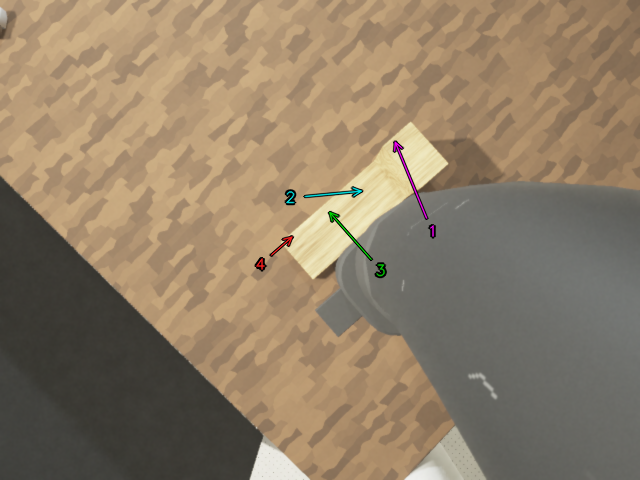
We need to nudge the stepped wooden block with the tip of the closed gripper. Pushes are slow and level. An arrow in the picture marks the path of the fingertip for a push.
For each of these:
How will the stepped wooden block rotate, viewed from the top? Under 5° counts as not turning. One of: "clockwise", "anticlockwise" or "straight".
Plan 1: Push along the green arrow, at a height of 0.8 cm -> clockwise
